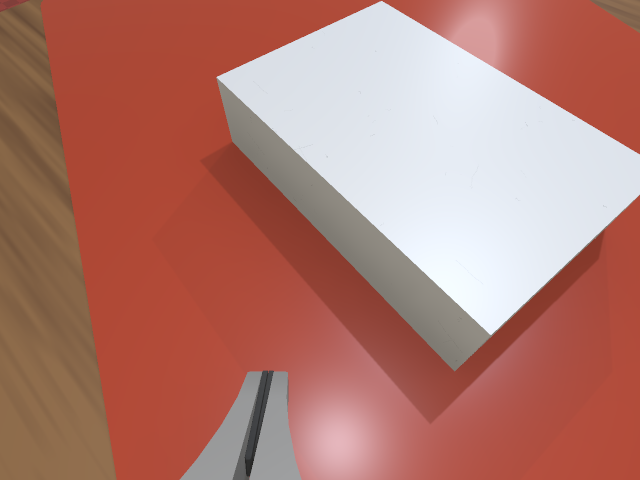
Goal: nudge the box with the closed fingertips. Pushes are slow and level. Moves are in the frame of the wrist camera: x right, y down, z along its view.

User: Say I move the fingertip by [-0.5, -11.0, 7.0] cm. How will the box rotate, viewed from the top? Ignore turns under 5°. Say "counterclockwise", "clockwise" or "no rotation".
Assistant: clockwise
